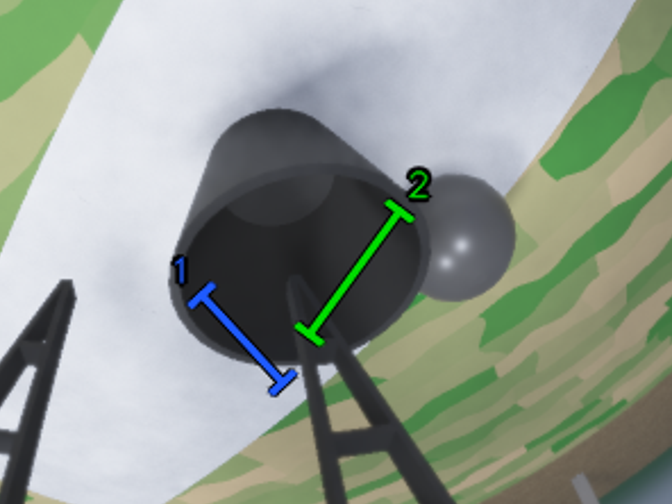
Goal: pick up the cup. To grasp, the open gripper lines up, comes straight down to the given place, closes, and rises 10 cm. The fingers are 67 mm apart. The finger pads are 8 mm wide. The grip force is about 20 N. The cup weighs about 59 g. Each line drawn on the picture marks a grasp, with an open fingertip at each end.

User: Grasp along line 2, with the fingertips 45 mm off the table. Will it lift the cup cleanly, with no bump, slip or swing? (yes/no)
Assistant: no
